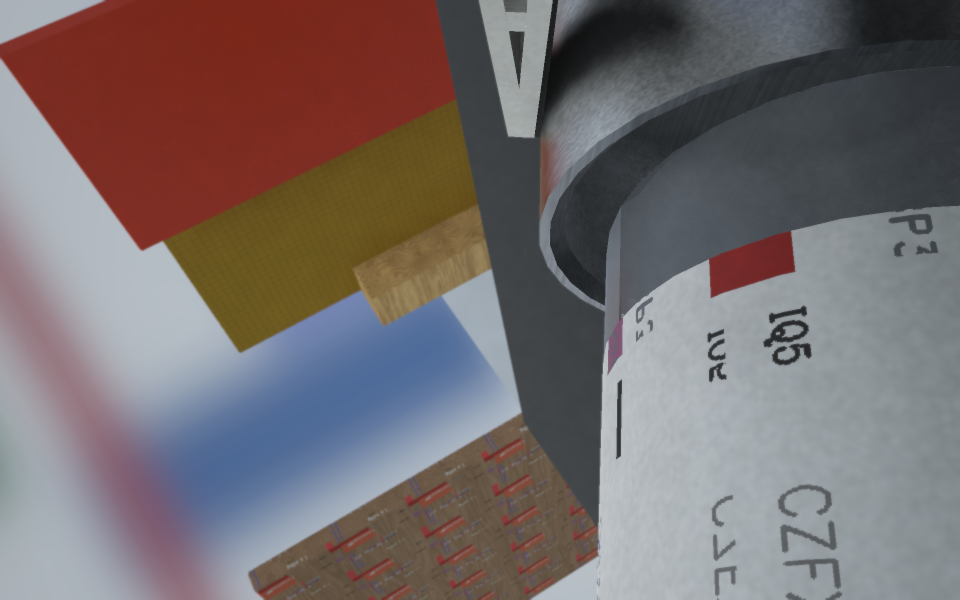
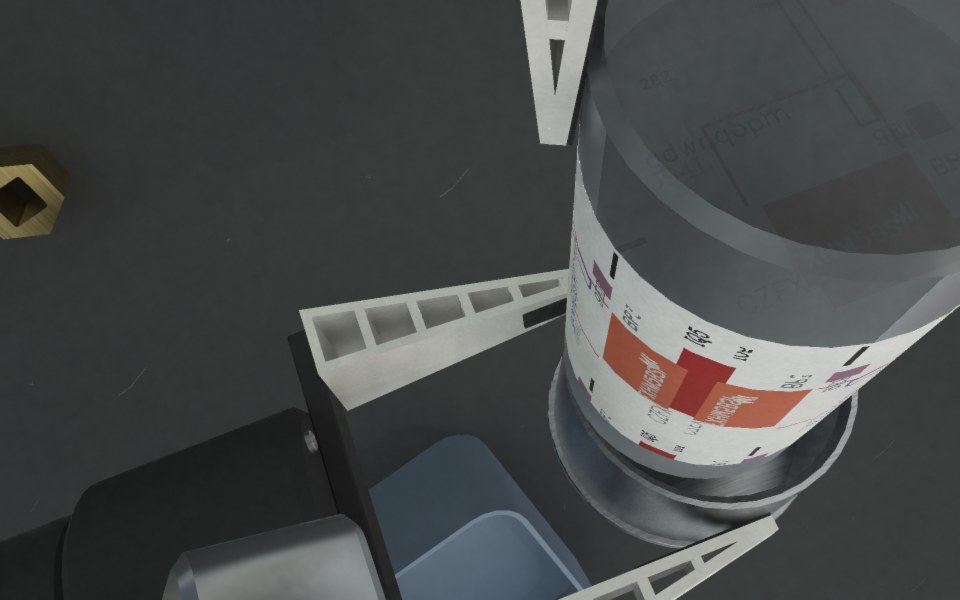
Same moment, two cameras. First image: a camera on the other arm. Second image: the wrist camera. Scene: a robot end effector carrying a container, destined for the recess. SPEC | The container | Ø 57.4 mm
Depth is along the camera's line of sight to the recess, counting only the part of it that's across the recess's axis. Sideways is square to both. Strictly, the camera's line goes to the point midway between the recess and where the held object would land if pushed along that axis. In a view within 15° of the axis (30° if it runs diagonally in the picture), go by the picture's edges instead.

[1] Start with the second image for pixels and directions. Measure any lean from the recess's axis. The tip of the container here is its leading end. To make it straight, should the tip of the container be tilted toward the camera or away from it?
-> The tip should be tilted 6° toward the camera.
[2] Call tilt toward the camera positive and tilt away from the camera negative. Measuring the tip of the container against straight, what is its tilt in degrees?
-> -6°
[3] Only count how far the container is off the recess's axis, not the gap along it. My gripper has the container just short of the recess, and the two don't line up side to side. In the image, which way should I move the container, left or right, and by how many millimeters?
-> Right, 5 mm
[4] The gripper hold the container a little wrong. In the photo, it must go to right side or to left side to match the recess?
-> Right side
